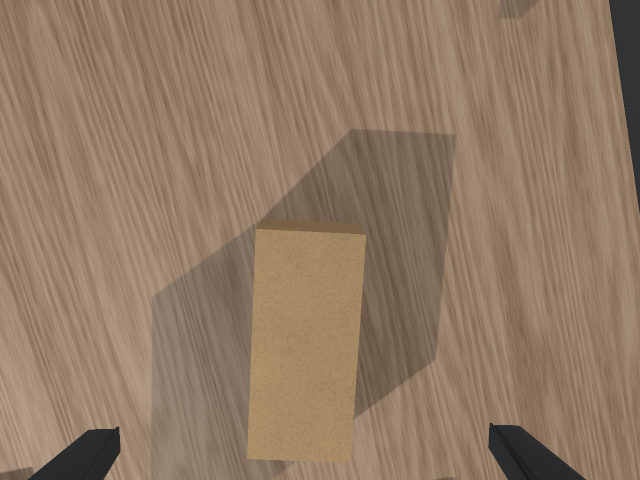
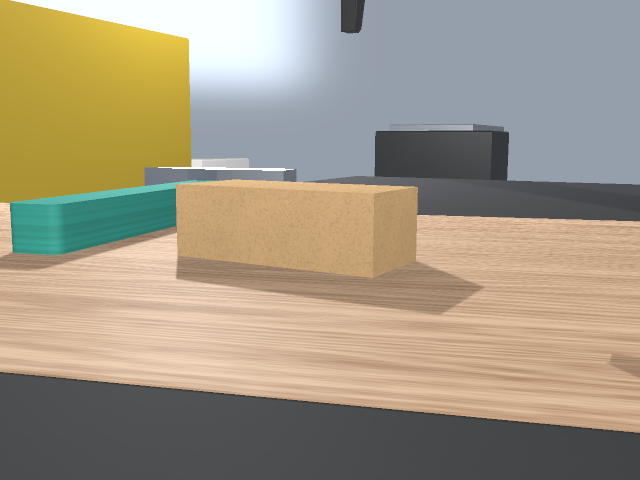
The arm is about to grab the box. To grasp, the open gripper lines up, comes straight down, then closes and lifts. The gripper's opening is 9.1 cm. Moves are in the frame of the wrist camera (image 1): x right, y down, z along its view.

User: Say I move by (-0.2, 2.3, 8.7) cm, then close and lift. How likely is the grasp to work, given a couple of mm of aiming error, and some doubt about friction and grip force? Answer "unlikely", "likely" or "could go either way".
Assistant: likely

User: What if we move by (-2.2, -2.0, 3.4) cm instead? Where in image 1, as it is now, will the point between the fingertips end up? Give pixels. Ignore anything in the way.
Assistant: (237, 334)

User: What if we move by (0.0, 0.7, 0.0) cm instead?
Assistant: (305, 463)
